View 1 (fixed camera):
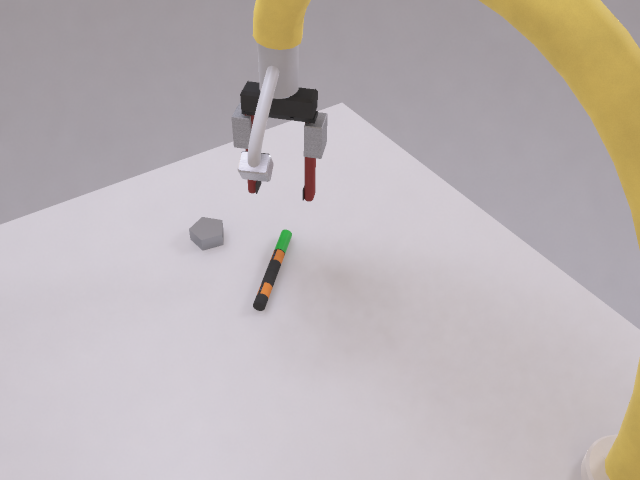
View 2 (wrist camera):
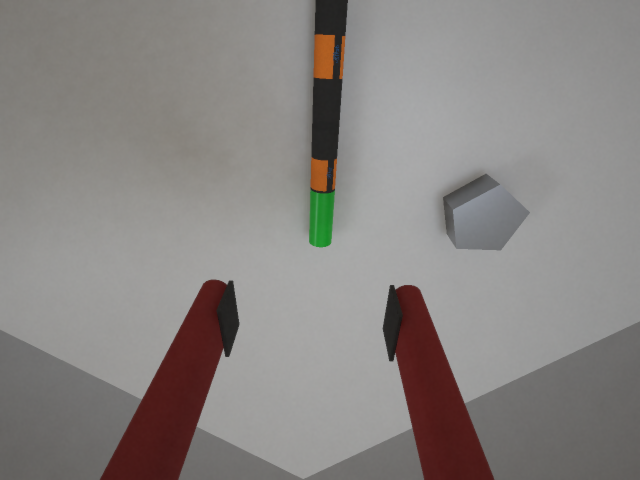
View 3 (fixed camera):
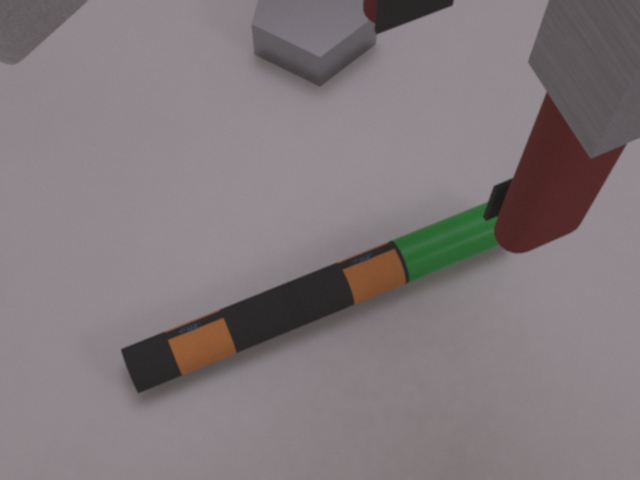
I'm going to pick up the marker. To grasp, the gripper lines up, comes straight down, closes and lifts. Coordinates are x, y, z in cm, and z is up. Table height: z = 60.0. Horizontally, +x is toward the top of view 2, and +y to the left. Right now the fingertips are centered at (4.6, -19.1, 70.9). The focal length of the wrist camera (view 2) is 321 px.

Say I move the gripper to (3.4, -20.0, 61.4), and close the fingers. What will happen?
It slips out as the fingers close.

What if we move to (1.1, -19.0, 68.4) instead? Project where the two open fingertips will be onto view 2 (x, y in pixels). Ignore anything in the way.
(254, 320) and (368, 324)

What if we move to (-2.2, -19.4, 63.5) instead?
(279, 303) and (363, 306)
